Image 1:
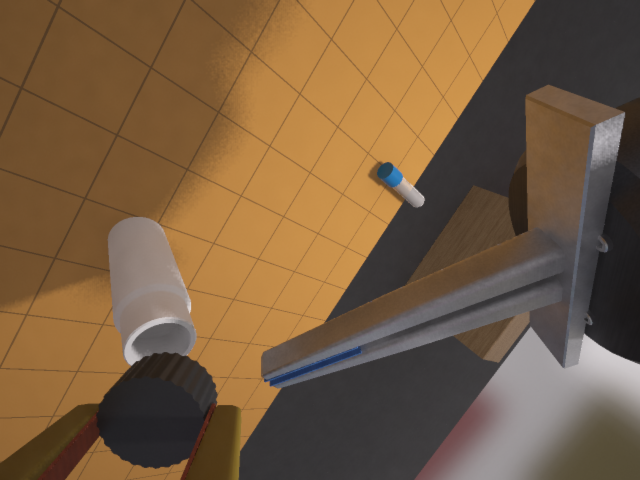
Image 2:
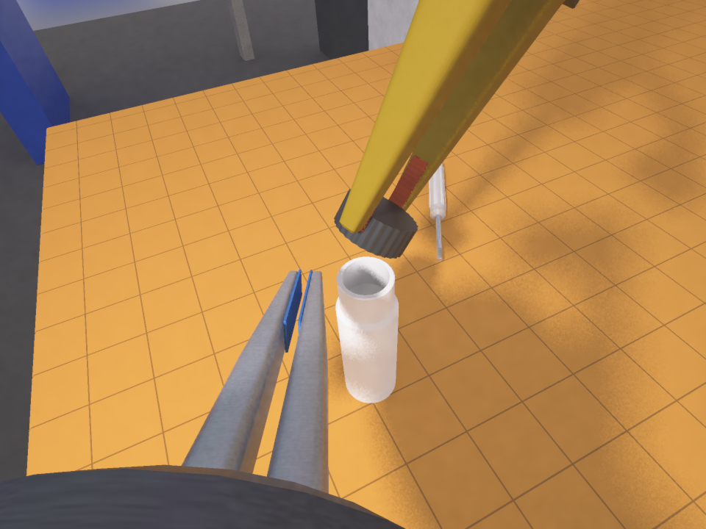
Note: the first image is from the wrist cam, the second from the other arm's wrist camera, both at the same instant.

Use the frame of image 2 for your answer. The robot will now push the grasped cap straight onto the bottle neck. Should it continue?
Not yet. Tilt the grasped cap's back end 29.5° left and 18.0° closer to the camera, pivoting on its leading end. Shift the grasped cap 0.2 cm left. Then guide it straight on.
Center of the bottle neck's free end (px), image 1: (161, 345)
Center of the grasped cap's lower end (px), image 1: (169, 394)
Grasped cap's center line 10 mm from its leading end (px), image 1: (154, 420)
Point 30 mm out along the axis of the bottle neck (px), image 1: (178, 416)
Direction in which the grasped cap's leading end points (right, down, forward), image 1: [-0.03, -0.21, 0.98]
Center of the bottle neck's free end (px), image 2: (365, 276)
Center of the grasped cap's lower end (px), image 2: (368, 235)
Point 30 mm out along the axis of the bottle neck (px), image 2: (363, 220)
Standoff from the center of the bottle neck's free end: 2.3 cm
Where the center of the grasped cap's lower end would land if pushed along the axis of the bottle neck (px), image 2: (370, 276)
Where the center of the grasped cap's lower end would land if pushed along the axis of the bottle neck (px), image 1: (158, 343)
